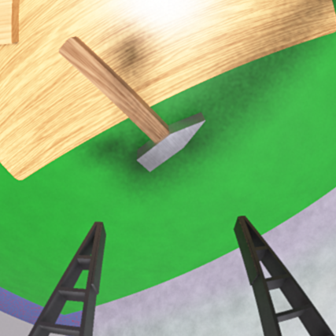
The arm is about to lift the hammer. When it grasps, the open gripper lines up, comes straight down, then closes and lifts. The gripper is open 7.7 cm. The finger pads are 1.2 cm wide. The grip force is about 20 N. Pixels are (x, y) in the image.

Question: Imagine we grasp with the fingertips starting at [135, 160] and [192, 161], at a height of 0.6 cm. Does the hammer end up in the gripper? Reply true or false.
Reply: false
